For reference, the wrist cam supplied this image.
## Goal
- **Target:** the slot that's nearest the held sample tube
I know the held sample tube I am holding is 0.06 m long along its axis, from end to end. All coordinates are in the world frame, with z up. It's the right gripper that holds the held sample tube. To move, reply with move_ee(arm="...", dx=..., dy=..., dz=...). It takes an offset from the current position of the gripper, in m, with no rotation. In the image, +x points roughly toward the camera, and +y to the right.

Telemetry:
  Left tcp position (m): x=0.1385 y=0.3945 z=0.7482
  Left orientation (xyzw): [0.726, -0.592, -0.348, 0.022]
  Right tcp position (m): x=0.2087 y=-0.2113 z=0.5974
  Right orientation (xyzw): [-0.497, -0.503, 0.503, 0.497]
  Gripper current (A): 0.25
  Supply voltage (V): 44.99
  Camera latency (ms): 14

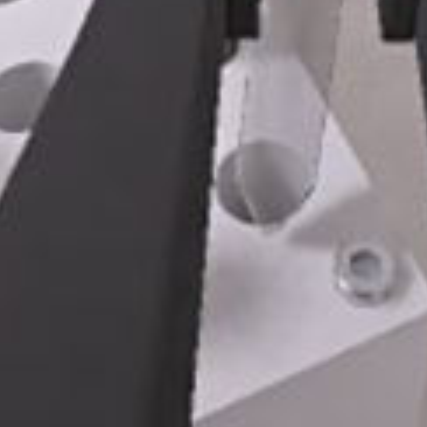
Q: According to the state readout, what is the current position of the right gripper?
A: x=0.2087 y=-0.2113 z=0.5974
